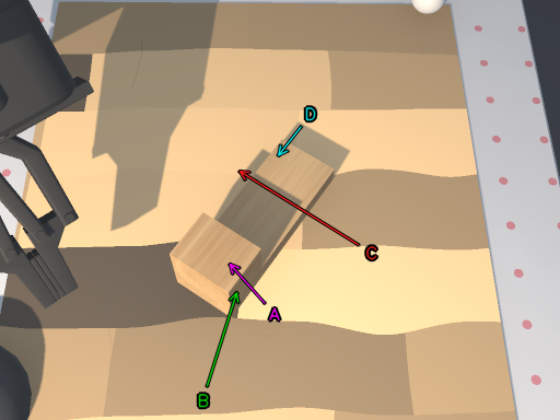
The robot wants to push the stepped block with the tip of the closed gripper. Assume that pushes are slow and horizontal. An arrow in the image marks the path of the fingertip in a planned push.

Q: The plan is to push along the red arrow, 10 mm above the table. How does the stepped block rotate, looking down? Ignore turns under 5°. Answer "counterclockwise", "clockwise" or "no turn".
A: counterclockwise
